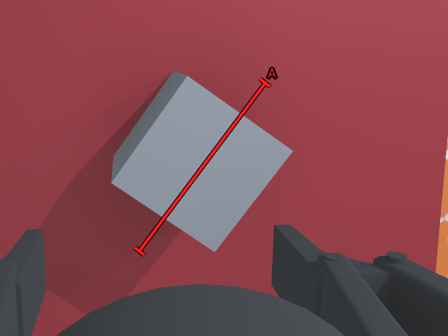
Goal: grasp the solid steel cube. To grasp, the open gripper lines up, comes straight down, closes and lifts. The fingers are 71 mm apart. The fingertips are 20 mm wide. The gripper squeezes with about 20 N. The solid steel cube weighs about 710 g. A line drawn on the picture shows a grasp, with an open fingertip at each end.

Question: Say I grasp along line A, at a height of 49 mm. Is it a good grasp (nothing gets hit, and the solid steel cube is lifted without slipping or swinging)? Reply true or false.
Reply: false
